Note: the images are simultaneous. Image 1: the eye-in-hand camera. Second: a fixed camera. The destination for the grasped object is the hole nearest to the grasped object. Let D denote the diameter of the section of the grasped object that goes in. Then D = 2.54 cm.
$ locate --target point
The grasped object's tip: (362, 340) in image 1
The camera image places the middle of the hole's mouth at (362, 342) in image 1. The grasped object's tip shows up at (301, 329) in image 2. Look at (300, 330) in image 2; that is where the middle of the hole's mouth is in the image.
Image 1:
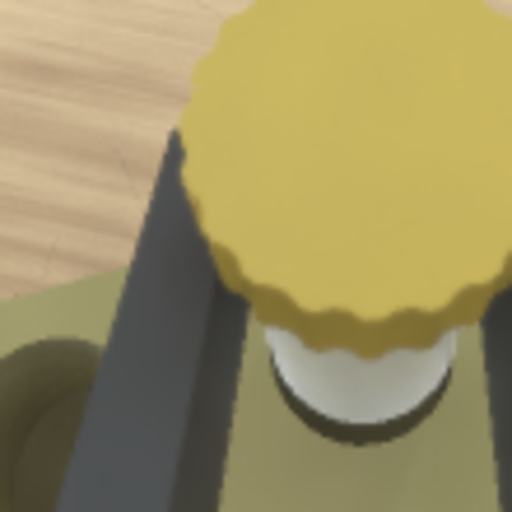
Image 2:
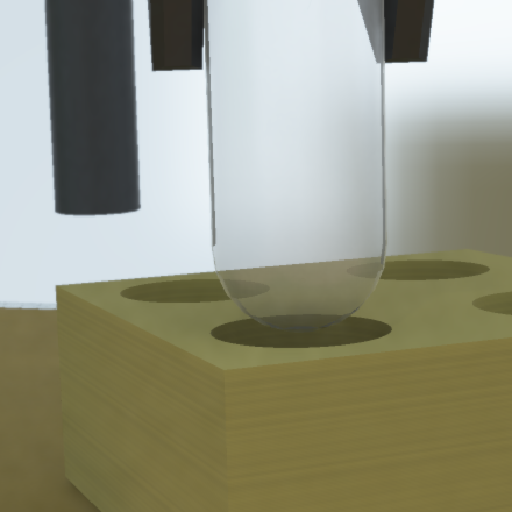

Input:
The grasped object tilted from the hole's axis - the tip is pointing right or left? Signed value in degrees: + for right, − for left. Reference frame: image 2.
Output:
0
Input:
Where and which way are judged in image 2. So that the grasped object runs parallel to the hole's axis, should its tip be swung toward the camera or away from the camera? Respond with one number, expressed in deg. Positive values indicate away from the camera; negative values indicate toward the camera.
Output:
0
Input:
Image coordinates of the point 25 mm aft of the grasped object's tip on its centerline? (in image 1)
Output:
(364, 293)
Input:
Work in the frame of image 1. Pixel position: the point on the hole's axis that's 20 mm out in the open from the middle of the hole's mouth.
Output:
(363, 306)
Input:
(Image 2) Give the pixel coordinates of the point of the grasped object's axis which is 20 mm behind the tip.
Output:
(297, 193)
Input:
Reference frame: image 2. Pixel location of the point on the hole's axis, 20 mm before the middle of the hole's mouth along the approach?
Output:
(297, 193)
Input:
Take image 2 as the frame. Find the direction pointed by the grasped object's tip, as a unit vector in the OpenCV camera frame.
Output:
[0.04, 0.99, 0.16]
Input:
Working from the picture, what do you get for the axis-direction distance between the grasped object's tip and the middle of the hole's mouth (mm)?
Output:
0.2 mm
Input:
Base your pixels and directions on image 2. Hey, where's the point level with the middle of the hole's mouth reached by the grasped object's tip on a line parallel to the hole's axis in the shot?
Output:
(301, 330)
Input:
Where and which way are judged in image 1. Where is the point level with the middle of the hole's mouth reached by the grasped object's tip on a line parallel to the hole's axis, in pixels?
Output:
(362, 340)
